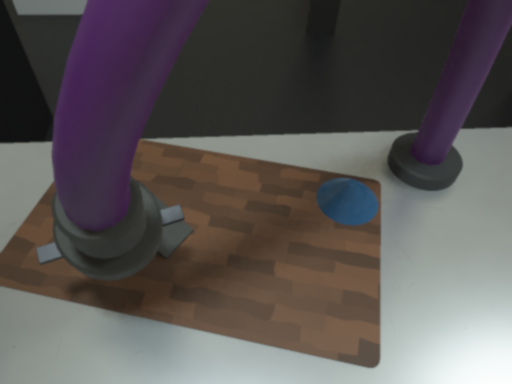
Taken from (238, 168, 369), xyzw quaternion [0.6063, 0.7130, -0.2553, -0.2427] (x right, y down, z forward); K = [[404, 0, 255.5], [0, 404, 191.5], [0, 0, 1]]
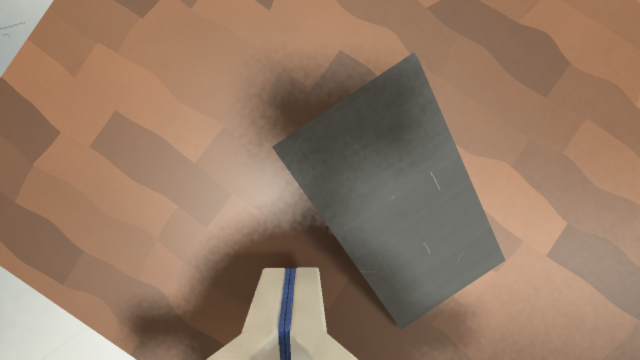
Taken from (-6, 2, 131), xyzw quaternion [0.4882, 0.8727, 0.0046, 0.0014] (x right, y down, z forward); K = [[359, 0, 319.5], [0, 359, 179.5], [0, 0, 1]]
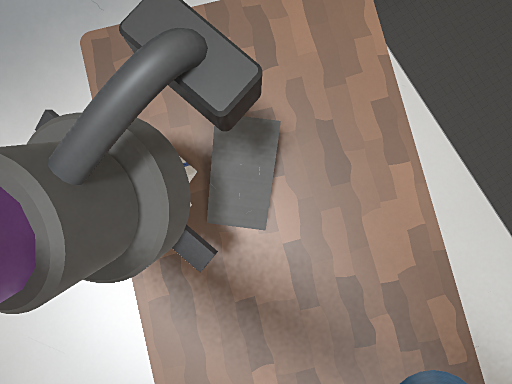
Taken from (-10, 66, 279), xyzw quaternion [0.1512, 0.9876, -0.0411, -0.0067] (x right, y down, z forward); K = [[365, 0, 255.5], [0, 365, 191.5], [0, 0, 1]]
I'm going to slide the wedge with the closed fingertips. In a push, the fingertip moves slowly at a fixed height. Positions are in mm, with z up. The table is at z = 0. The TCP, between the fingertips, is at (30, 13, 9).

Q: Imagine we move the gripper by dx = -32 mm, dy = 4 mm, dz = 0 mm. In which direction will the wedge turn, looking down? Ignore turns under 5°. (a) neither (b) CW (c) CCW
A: a
